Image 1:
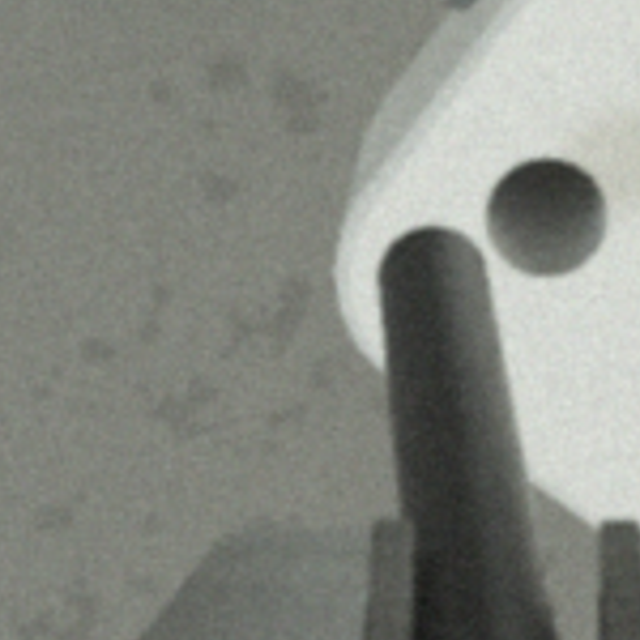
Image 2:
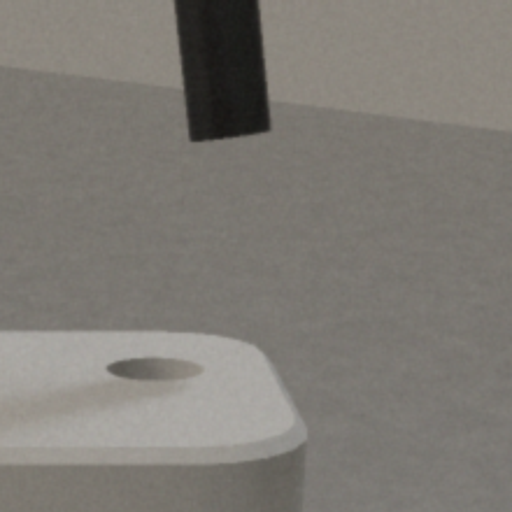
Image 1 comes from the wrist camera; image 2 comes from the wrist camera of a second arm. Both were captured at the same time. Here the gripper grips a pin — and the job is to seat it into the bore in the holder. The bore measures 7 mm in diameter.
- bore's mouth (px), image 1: (546, 217)
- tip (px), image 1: (432, 277)
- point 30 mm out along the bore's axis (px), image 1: (556, 360)
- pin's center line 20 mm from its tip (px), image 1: (456, 439)
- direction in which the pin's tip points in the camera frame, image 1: [-0.08, -0.39, 0.92]
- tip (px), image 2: (230, 135)
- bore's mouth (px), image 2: (155, 368)
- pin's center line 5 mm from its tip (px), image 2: (222, 61)
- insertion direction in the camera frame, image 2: [0.00, 0.93, 0.36]
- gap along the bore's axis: 16 mm
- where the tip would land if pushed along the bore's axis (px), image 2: (222, 358)
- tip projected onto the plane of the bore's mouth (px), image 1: (438, 210)
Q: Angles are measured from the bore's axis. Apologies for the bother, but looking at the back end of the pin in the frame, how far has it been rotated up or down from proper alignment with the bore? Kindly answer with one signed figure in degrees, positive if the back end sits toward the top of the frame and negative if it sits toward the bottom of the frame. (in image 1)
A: -7°
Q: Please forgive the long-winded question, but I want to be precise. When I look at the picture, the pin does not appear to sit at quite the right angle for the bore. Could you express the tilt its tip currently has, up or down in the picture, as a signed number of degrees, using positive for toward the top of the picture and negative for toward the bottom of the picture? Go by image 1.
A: +7°
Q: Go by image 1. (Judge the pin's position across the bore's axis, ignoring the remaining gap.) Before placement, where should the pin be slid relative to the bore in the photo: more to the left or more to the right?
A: It should be slid more to the right.
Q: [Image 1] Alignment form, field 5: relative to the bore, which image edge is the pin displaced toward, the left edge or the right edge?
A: Left edge
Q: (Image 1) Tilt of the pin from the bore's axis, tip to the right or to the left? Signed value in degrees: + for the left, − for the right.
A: 4
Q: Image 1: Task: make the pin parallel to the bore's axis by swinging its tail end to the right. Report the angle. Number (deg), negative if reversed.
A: -4
